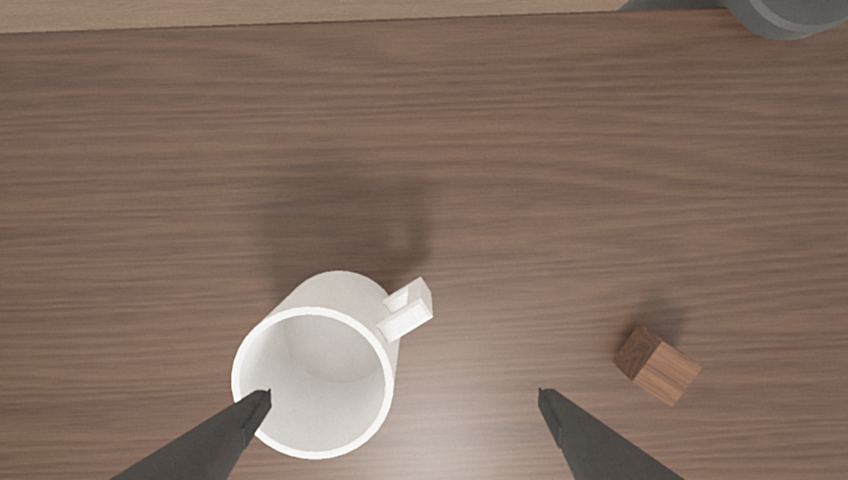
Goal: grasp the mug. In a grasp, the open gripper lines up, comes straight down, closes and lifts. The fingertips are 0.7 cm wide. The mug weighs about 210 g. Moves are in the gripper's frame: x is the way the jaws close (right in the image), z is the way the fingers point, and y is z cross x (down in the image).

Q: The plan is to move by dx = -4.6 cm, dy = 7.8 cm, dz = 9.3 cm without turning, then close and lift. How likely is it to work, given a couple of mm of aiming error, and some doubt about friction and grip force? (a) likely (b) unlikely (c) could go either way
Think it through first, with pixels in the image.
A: Open fingertips: [249, 447] and [410, 447]
Their height above the table: 6.2 cm
Way in: clear.
Between the pads: nothing. They close 0.3 cm to the side of it.
Answer: b
